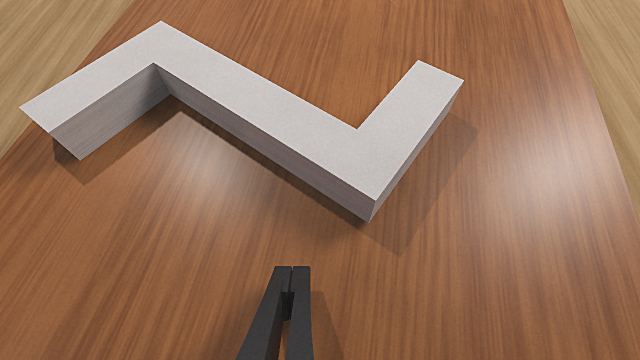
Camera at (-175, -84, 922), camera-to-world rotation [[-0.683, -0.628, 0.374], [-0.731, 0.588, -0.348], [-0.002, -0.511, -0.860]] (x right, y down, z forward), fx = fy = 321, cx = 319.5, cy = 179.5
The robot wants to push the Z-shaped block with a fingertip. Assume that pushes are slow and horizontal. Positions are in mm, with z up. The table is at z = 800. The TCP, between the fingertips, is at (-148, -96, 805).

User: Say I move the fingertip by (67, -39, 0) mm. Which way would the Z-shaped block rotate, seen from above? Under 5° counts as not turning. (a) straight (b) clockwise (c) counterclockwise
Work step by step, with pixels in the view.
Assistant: The push goes from (292, 279) to (264, 117).
In the view, it goes mostly up.
The center of mass is at (251, 109). Projected to the push's height, it's at (253, 117).
The push's line passes right of the center of mass.
Pushing up, right of the center of mass, turns it counterclockwise.
Answer: c
